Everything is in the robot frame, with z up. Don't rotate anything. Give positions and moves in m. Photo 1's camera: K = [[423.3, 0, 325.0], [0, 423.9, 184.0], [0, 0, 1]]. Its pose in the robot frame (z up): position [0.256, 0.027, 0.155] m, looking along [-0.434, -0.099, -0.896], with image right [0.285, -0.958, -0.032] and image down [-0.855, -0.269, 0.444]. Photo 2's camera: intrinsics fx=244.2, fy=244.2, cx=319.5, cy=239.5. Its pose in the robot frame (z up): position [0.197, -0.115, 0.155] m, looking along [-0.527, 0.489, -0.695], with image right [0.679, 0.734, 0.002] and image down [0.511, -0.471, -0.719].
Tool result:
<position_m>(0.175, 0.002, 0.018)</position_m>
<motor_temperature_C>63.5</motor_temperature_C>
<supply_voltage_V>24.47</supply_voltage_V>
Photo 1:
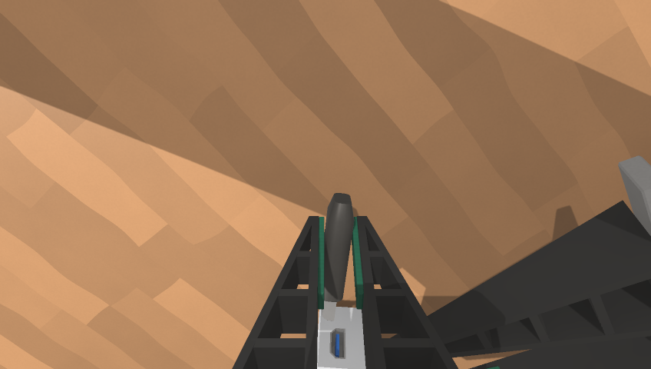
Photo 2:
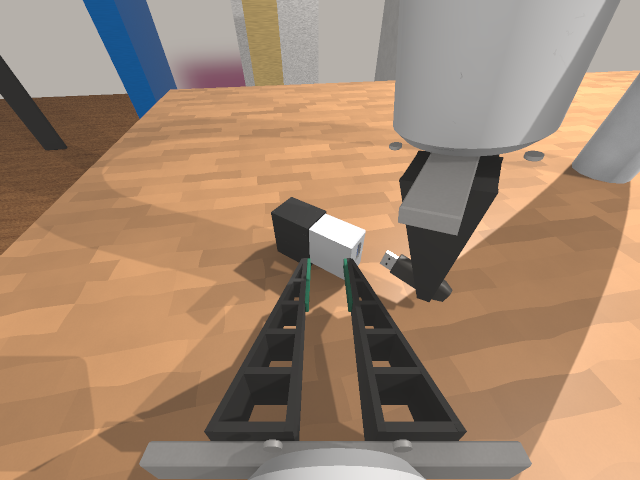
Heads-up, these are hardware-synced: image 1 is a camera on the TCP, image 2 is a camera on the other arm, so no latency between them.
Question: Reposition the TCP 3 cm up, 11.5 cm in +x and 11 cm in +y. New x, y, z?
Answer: (0.290, 0.112, 0.048)
